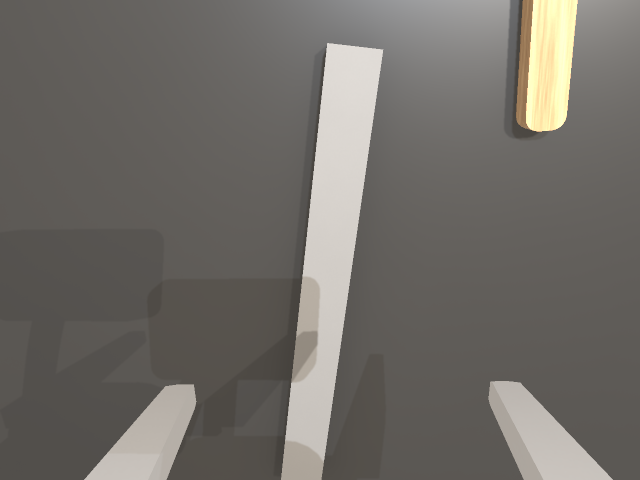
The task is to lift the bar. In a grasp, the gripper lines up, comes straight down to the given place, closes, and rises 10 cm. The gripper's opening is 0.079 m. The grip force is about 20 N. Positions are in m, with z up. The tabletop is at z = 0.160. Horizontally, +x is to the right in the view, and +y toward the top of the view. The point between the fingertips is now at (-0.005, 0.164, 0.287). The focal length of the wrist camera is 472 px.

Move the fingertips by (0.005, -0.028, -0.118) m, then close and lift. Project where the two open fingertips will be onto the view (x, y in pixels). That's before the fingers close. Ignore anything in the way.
(270, 293) and (421, 291)

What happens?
It's held firmly, and lifts cleanly.
